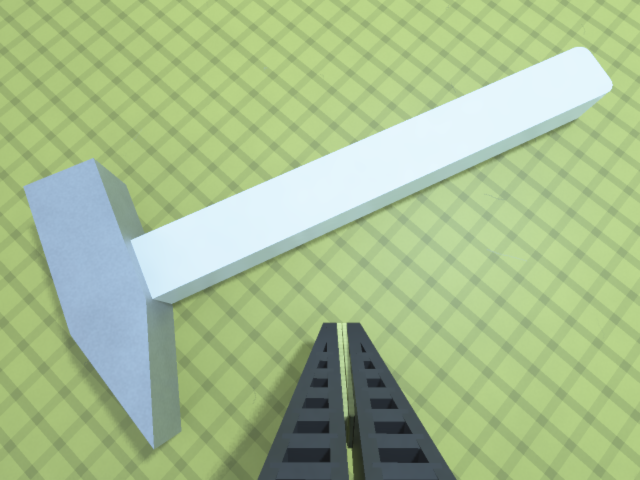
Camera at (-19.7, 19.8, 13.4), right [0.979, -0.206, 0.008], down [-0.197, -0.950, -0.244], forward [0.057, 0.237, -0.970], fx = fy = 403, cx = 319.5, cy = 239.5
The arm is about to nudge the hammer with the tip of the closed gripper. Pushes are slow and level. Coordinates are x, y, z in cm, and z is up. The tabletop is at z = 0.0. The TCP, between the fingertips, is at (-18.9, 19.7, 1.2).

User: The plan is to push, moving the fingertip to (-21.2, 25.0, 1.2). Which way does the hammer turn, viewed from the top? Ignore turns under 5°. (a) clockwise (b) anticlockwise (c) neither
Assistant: b

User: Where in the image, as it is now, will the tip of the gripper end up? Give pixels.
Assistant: (236, 185)
